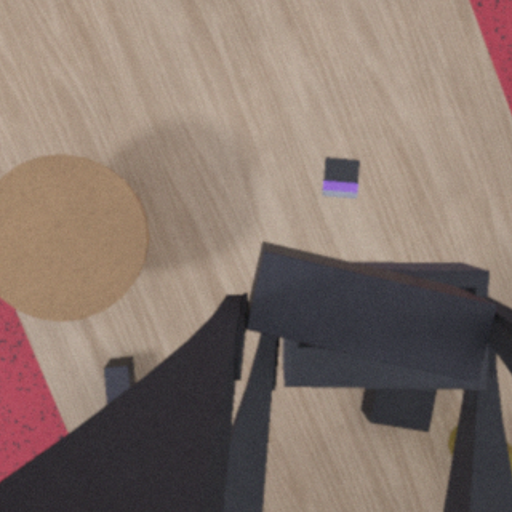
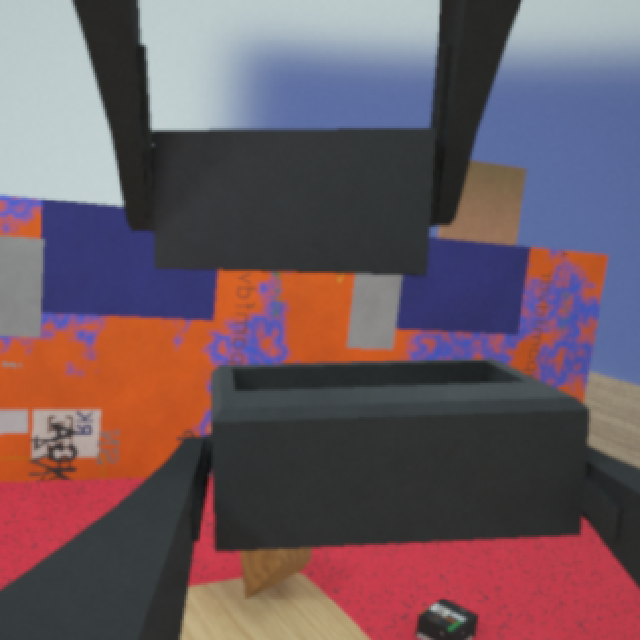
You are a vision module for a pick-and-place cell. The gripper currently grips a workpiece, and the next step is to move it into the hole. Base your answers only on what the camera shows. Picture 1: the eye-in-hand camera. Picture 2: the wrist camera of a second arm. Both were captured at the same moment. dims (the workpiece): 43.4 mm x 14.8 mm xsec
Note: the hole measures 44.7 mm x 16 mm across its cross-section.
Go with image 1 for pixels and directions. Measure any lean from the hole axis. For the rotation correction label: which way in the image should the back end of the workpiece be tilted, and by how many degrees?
Left, 2°
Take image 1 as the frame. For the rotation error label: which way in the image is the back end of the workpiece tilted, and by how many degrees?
Right, 2°
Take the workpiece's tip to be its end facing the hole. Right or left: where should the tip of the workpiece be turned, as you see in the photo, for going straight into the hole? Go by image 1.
right
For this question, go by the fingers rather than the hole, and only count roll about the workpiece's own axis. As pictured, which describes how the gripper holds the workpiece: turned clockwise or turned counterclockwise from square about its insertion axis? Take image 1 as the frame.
It's held turned clockwise from square.
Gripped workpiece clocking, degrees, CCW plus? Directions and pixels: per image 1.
-13°
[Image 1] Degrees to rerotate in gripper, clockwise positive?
-13°
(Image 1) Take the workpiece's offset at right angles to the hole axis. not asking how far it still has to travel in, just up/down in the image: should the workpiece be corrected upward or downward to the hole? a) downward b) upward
a
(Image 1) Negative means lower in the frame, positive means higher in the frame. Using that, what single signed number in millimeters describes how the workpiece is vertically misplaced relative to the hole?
+8.6 mm
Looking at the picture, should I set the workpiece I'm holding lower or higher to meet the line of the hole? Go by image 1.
lower
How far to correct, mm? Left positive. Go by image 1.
-11.8 mm
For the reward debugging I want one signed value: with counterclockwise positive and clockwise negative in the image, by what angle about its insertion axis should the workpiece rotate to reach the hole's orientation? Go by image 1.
13°
